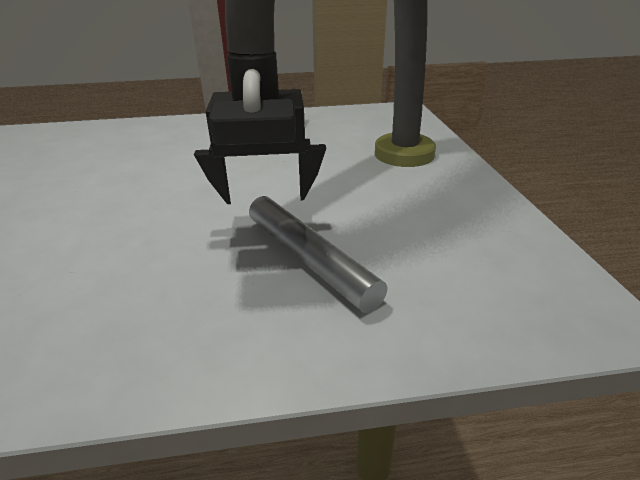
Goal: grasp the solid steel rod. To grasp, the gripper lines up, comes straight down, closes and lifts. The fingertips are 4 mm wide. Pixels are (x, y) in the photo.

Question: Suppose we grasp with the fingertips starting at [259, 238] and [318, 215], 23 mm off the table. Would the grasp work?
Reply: No.
